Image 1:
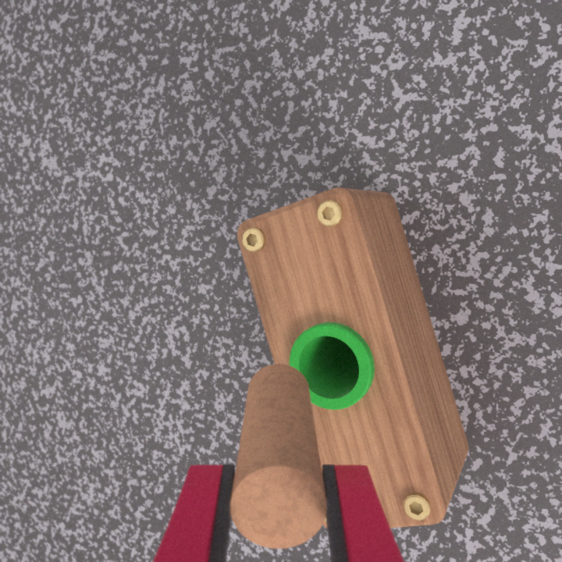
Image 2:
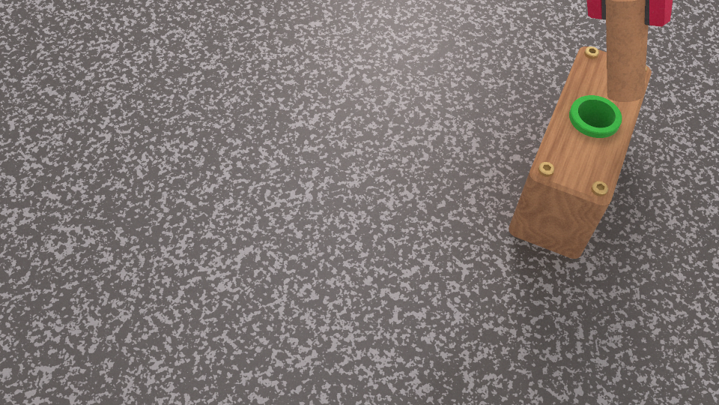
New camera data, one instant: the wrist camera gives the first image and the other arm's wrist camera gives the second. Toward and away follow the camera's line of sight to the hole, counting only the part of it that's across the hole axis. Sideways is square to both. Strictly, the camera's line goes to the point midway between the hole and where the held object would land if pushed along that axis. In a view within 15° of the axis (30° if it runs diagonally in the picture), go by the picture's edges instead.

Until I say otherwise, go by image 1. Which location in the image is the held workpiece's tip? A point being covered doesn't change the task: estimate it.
(278, 392)
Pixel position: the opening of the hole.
(328, 367)
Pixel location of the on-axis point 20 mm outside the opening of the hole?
(293, 391)
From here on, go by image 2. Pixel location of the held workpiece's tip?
(625, 94)
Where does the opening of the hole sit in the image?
(596, 113)
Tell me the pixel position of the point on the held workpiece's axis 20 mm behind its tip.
(626, 44)
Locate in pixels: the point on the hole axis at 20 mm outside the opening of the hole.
(612, 78)
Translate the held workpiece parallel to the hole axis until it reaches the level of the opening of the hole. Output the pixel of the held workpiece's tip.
(614, 118)
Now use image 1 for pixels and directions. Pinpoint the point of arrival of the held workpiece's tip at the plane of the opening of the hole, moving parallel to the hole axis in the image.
(302, 376)
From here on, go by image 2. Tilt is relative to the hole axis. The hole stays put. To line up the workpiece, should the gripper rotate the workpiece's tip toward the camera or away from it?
Rotate the tip 16.3° away from the camera.
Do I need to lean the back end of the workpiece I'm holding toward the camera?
Yes.
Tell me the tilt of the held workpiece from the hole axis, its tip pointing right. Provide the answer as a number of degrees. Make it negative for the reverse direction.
21.4
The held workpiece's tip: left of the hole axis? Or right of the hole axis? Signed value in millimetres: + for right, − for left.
6.9
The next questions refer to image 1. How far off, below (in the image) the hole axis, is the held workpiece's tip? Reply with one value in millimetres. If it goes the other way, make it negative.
2.8
